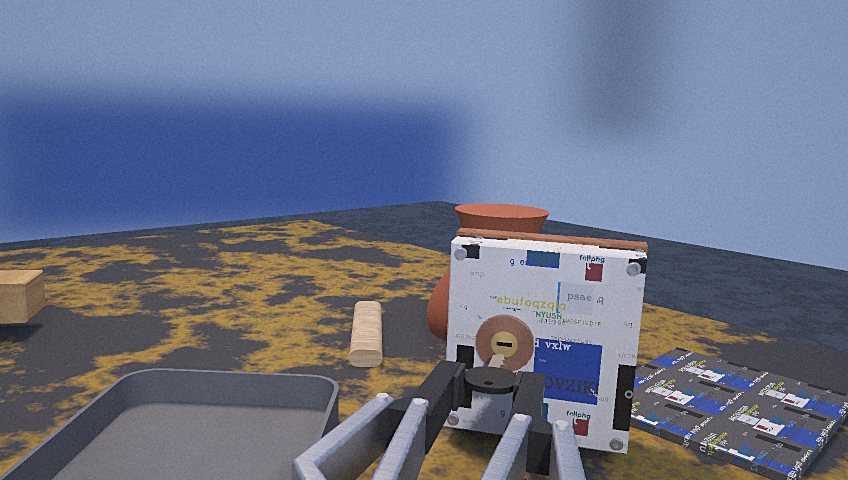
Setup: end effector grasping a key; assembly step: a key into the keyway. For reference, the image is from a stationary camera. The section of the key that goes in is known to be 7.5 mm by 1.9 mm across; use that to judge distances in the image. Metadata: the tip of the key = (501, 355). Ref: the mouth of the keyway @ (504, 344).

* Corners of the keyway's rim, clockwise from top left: (496, 341), (512, 343), (511, 347), (496, 345)
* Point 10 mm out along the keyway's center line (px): (501, 351)
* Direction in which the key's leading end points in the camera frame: [0.27, -0.19, 0.94]
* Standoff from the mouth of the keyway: 9.0 mm
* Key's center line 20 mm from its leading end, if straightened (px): (495, 370)
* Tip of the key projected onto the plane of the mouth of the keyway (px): (504, 349)
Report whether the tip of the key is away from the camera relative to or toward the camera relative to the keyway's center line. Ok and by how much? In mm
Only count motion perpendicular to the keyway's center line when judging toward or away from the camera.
2.8 mm away
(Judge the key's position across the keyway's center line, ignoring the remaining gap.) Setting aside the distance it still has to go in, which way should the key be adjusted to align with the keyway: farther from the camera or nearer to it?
Nearer
